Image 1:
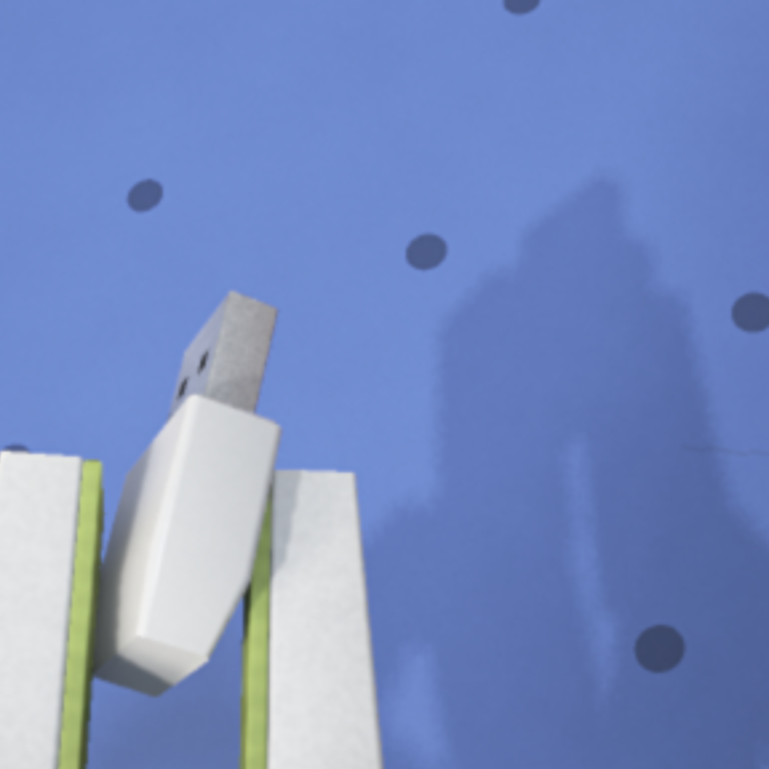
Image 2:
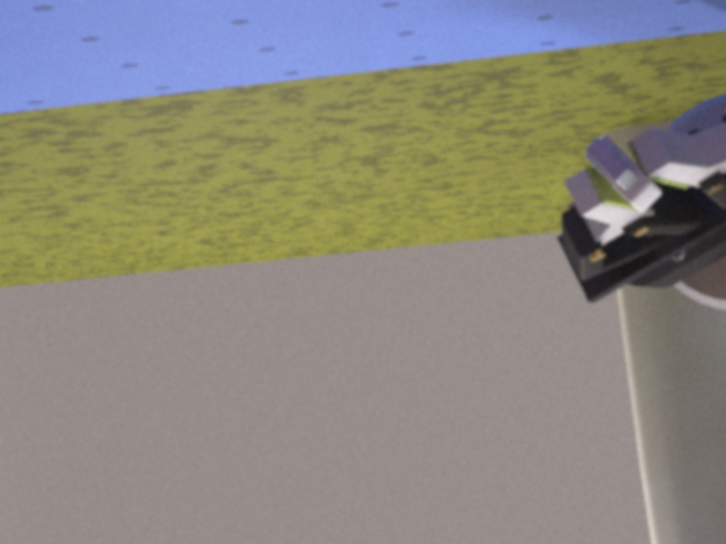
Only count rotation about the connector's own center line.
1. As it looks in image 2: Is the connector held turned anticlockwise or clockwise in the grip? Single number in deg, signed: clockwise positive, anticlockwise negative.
-17
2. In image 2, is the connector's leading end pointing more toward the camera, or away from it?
Toward
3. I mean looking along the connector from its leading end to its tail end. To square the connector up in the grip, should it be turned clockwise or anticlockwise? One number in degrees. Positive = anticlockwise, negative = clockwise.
-17
